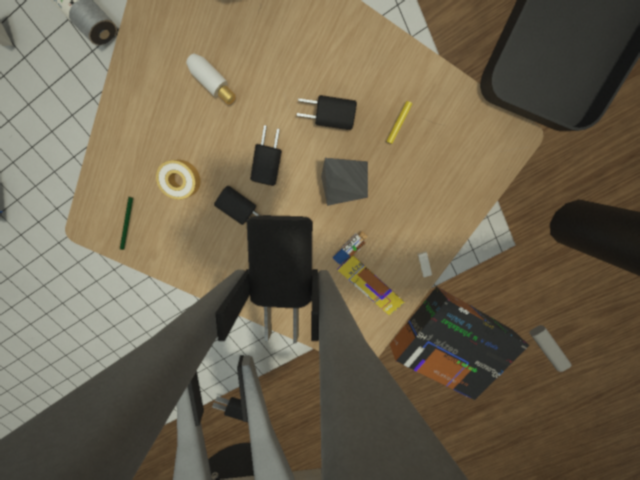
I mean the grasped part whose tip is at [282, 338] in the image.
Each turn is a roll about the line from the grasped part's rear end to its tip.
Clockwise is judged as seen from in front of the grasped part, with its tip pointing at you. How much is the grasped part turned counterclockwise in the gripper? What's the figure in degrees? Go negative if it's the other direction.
7
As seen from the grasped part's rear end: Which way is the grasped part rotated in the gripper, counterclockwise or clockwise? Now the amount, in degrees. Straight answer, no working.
clockwise, 7°
